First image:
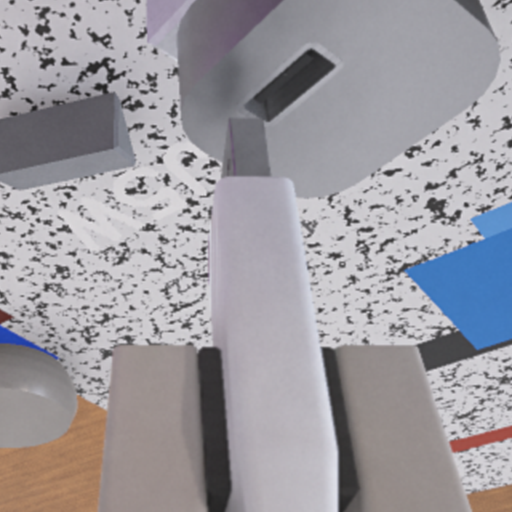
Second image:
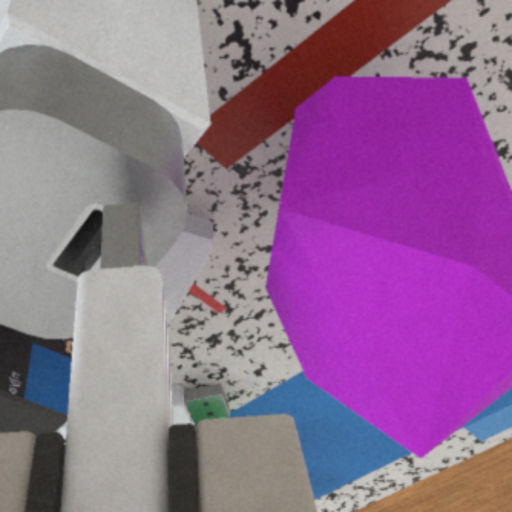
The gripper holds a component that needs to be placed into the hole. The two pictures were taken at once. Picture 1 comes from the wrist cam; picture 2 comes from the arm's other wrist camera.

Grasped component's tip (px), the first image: [240, 151]
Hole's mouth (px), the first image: [288, 86]
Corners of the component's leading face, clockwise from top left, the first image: [228, 116], [263, 116], [251, 183], [219, 182]
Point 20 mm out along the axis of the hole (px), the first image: [308, 201]
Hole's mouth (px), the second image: [88, 244]
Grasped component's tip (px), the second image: [126, 237]
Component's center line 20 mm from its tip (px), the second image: [125, 365]
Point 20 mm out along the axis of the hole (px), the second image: [77, 357]
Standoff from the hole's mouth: 6 mm
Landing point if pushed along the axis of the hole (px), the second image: [127, 208]
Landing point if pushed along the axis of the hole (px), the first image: [237, 120]

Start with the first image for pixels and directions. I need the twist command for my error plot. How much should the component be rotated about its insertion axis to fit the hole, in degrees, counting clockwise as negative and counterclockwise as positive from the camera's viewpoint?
-37°

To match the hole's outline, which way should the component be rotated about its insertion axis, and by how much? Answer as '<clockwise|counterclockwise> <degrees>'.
clockwise 37

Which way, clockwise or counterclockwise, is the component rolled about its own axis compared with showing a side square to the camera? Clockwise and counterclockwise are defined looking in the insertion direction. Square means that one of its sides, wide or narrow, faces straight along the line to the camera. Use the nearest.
Clockwise

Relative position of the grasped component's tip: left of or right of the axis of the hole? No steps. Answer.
Left

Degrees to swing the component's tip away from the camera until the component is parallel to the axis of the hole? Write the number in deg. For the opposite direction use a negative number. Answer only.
-3

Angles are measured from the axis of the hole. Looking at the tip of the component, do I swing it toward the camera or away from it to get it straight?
Toward

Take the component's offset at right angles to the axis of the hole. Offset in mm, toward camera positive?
-4 mm

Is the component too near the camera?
No

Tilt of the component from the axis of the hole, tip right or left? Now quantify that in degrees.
0°

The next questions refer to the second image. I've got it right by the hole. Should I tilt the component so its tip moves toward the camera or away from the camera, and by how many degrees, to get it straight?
Tip away from the camera, 3°

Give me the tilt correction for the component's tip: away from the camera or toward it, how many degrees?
Away from the camera, 3°
